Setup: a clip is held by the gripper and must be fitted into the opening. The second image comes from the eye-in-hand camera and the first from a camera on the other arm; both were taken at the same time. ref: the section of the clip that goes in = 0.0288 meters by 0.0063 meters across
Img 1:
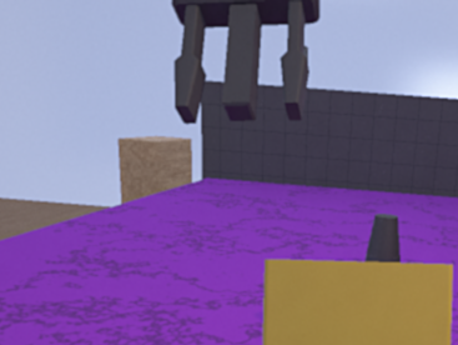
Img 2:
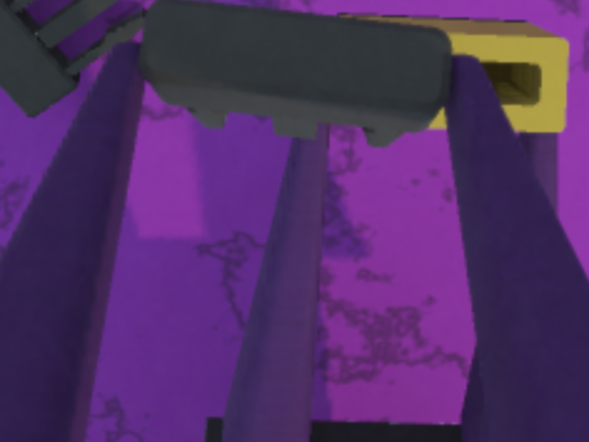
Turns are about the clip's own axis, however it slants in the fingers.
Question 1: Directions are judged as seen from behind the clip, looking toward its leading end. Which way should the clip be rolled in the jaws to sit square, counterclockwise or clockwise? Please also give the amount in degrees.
5° counterclockwise
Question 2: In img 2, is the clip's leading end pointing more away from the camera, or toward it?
Away
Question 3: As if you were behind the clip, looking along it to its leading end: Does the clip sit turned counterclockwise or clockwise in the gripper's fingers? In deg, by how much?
5° clockwise
